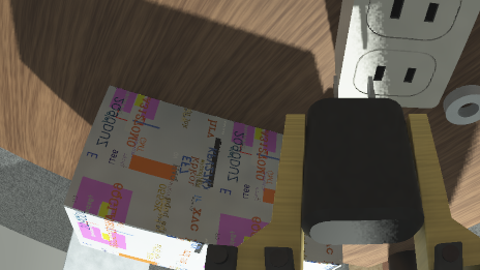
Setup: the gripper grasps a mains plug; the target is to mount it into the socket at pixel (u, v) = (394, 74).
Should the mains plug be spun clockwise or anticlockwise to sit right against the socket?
clockwise

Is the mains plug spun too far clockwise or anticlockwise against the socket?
anticlockwise

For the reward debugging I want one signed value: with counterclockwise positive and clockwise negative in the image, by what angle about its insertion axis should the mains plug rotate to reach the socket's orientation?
-6°

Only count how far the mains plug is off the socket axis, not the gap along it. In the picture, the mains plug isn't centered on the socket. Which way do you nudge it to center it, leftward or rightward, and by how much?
Rightward, 16.6 mm

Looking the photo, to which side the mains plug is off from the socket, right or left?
Left

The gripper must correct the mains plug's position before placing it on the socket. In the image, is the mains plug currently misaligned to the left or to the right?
To the left

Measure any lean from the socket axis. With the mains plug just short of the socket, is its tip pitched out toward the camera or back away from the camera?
Back away from the camera

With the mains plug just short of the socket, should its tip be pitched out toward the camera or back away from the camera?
Out toward the camera

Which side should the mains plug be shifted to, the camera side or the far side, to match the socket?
The far side, 8.6 mm.

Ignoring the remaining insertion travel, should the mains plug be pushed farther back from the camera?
Yes.
